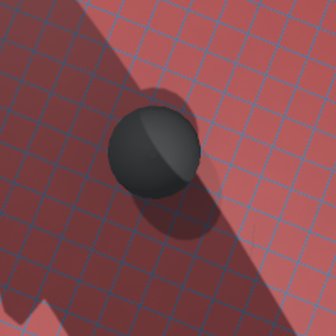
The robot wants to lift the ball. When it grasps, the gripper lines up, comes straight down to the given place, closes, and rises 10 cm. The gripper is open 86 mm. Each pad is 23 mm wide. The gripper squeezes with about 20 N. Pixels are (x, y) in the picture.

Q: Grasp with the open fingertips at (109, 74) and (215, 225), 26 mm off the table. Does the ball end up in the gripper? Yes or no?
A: Yes
